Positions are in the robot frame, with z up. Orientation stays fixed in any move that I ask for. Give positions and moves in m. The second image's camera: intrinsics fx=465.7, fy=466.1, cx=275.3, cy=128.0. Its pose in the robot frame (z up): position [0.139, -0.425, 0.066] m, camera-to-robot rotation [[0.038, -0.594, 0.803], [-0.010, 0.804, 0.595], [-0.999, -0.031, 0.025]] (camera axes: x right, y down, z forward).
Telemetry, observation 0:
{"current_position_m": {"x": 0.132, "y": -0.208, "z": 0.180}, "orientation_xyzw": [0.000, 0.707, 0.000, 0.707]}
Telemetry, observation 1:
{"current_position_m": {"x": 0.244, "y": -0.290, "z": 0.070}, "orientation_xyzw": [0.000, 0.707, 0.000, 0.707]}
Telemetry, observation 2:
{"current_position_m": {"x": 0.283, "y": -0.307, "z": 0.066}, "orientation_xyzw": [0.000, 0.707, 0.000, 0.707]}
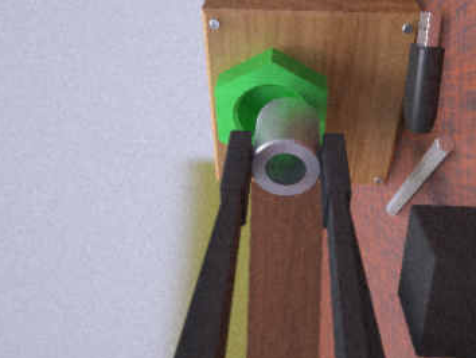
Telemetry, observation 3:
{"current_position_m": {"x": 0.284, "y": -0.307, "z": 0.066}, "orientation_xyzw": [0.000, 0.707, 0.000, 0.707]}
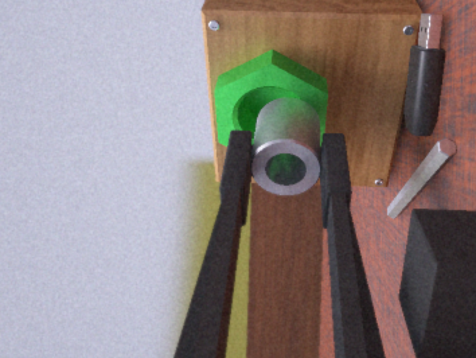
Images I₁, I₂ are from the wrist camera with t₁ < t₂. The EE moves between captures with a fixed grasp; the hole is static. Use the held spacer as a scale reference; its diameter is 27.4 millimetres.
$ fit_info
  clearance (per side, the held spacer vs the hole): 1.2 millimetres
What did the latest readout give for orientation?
[0.000, 0.707, 0.000, 0.707]
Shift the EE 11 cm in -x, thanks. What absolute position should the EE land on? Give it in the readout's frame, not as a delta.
{"x": 0.174, "y": -0.307, "z": 0.066}
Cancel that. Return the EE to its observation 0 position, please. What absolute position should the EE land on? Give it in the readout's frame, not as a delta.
{"x": 0.132, "y": -0.208, "z": 0.180}
